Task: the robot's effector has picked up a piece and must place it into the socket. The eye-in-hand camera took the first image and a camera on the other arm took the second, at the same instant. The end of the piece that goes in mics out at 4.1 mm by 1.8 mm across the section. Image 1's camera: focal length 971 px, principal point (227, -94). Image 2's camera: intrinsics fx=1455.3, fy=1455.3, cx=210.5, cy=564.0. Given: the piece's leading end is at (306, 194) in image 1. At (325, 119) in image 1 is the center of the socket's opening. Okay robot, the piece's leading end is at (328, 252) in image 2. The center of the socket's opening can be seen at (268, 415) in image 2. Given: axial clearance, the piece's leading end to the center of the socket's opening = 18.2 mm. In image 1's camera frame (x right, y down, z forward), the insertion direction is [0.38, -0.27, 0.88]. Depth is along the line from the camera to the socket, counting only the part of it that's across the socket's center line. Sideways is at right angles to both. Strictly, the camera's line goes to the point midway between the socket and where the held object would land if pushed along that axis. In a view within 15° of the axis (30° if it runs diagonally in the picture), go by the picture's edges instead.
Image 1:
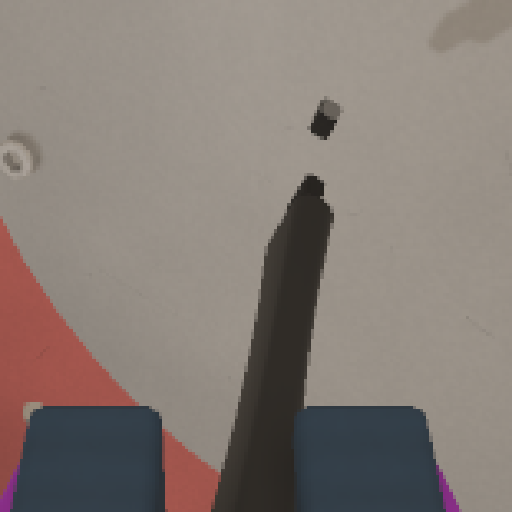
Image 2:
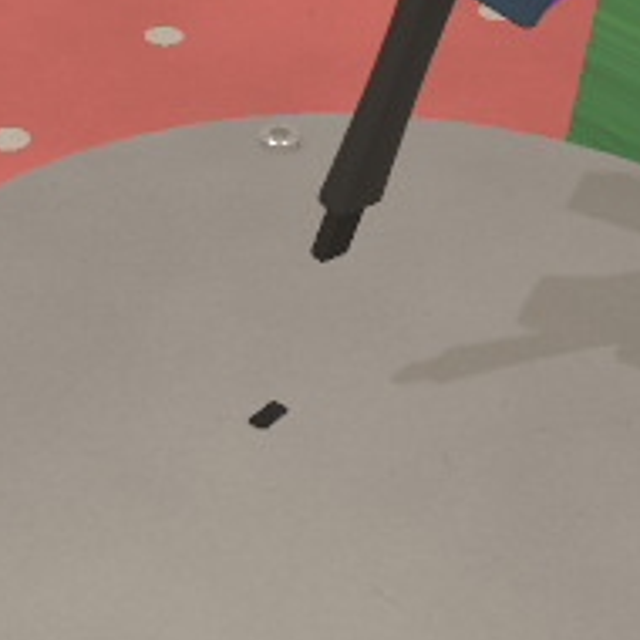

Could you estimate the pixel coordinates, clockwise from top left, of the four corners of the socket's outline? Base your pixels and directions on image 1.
(323, 96), (343, 107), (327, 141), (307, 130)
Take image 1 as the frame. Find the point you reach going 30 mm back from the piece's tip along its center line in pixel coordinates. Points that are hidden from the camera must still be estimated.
(257, 475)
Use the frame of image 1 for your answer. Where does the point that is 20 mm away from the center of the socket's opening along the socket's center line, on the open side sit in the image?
(256, 227)
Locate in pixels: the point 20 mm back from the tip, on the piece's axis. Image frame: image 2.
(404, 56)
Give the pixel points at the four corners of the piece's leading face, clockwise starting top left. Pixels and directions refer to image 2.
(308, 253), (335, 241), (349, 252), (321, 264)
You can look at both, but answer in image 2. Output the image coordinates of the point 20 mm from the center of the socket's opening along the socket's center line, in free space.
(280, 245)
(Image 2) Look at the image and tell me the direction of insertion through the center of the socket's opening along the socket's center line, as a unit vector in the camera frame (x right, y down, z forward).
[-0.03, 0.70, 0.71]
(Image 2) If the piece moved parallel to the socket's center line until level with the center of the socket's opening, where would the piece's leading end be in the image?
(313, 405)
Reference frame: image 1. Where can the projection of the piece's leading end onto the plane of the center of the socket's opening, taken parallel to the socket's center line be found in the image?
(362, 99)
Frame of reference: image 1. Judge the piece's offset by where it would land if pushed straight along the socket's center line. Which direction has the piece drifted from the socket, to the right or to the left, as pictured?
It has drifted to the right.
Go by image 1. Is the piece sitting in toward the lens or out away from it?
in
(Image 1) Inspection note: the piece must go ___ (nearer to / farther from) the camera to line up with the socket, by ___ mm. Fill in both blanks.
Farther from, 4.4 mm
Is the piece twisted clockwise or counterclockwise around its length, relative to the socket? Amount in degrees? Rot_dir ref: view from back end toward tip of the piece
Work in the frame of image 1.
Clockwise, 5°
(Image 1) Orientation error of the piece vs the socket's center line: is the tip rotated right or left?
Left
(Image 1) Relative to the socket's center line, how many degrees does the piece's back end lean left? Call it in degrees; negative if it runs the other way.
-10
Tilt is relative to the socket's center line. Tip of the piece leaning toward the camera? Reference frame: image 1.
No
